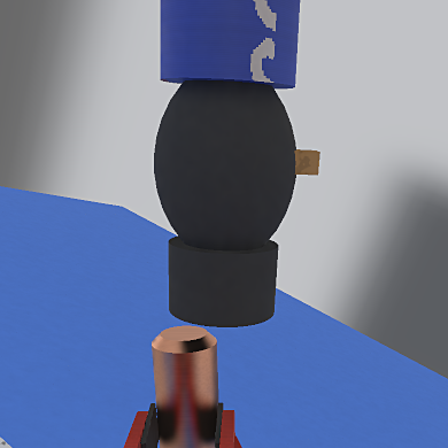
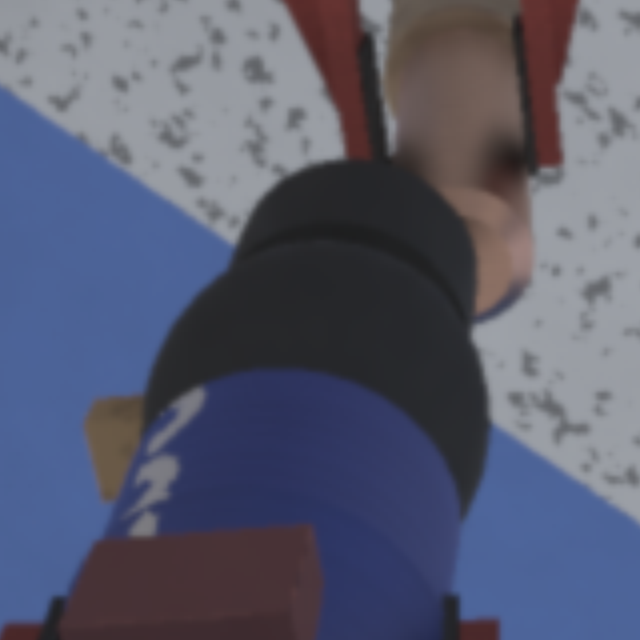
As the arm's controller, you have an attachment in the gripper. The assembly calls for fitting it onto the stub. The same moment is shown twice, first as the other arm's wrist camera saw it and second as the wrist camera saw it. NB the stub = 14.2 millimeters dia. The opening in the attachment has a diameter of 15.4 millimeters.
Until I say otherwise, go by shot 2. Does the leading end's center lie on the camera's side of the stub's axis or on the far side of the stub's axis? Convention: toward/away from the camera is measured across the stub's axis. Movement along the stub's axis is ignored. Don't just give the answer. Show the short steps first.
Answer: Shot 2: leading end at [357, 271], stub at [458, 267]
Shot 1: leading end at [221, 311], stub at [183, 333]
Let g be the gap along the axis, d the offset away from shot 2's camera, and s the offset to the right in shot 2
s ≈ -9.1 mm
In shot 2 it looks 0.6 mm out along the axis: 0.41 g + 0.91 d + 0.05 s = 0.6
In shot 1 it looks 4.2 mm out along the axis: 0.95 g + 0.3 d + 0.1 s = 4.2
Solving: g = 5.8 mm, d = -1.5 mm
Final answer: Camera's side

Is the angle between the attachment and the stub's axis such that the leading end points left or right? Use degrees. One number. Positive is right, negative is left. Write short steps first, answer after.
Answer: Leading end at [357, 271]
50 mm back along its center line: [278, 574]
If it were straight, that would be at [319, 574]
The difference has a component of 41.4 px left
At about 14.6 px/mm, that's 41.4 / 14.6 = 2.8 mm
Its rear end leans asin(2.8 / 50) = 3° that way, so its leading end points right
Final answer: 3

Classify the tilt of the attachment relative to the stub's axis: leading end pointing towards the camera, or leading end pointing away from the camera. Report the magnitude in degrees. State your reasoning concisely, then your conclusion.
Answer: Leading end at [357, 271]
50 mm back along its center line: [278, 574]
If it were straight, that would be at [319, 574]
The difference has a component of 3.7 px away from the camera
At about 12.2 px/mm, that's 3.7 / 12.2 = 0.3 mm
Its rear end leans asin(0.3 / 50) = 0° that way
Final answer: 0°
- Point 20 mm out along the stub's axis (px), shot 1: [178, 240]
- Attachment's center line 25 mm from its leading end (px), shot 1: [225, 185]
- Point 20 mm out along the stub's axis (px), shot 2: [455, 365]
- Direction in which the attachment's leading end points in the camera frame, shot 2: [0.06, -0.50, 0.86]
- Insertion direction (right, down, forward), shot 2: [0.00, -0.50, 0.86]
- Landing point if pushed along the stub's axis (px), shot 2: [361, 245]
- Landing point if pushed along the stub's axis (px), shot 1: [222, 337]

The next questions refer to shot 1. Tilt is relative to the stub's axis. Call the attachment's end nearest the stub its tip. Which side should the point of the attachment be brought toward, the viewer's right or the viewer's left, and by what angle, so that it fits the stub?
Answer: The viewer's right, 3°

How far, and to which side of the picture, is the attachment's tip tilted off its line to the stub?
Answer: 3° to the left

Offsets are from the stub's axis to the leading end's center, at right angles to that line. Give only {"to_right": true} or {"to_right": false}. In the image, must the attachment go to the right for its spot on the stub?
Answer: {"to_right": false}

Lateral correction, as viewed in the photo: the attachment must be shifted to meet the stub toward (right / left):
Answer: Left
